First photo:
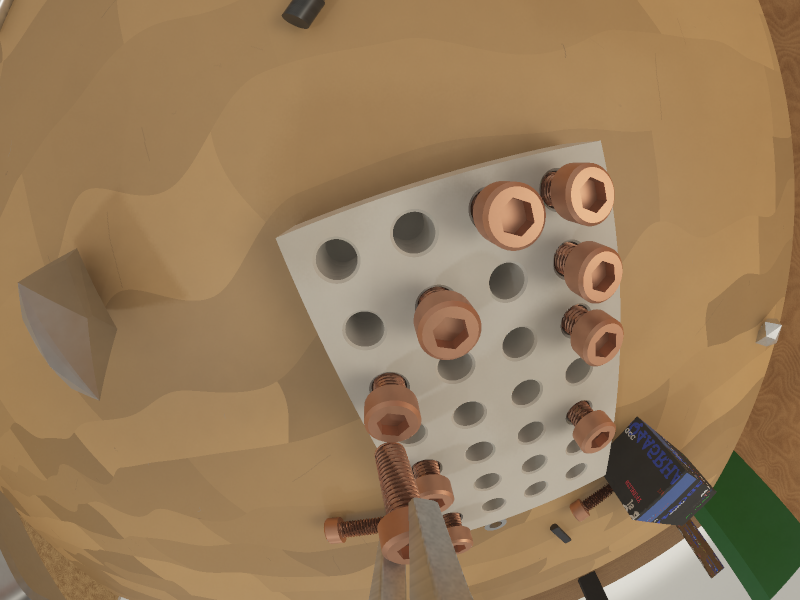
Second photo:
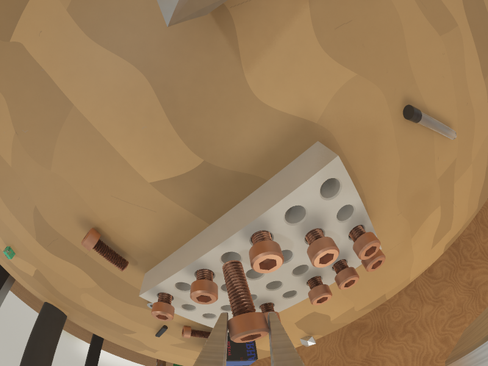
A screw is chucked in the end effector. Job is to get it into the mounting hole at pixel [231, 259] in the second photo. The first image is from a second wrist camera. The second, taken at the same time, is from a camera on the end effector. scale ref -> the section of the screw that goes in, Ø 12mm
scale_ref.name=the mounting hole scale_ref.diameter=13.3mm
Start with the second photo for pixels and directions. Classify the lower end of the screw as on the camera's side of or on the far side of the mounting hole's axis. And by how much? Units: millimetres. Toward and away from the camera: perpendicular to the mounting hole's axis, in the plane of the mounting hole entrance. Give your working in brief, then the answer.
The second photo: tip at (232, 265), mounting hole at (231, 259)
The first photo: tip at (389, 452), mounting hole at (409, 434)
Let g be the gap along the axis, d the offset away from the second photo's camera, and s the offset to the right in the second photo
s ≈ 0.4 mm
In the second photo it looks 3.9 mm out along the axis: 0.76 g + 0.65 d = 3.9
In the first photo it looks -8.4 mm across the axis (right is positive): 0.87 d + 0.48 s = -8.4
Solving: g = 13.6 mm, d = -9.9 mm
Answer: Camera's side, 9.9 mm
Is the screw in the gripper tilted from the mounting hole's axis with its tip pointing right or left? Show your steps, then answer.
Tip at (232, 265)
30 mm back along its center line: (243, 311)
If it were straight, that would be at (236, 311)
The difference has a component of 7.8 px right
At about 2.06 px/mm, that's 7.8 / 2.06 = 3.8 mm
Its back end leans asin(3.8 / 30) = 7° that way, so its tip points left
Answer: Left
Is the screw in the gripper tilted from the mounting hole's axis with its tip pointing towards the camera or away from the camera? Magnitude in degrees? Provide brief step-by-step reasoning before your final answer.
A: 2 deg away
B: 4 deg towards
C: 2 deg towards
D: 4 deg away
If it were straight, the screw would be seen about 51° from end-on
It's seen about 55° from end-on
Its back end leans 55 - 51 = 4° away from the camera, so its tip points towards the camera
Answer: B
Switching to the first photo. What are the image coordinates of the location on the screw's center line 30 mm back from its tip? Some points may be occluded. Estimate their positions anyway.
(405, 513)
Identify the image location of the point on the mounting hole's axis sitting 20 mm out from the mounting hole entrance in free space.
(415, 470)
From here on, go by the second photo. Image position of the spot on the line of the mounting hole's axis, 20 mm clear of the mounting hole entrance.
(232, 284)
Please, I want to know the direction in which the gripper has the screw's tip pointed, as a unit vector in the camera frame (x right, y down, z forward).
[-0.23, -0.51, 0.83]
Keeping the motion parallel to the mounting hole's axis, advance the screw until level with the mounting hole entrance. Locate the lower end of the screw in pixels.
(230, 249)
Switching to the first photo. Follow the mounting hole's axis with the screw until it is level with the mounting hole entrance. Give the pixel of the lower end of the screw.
(387, 428)
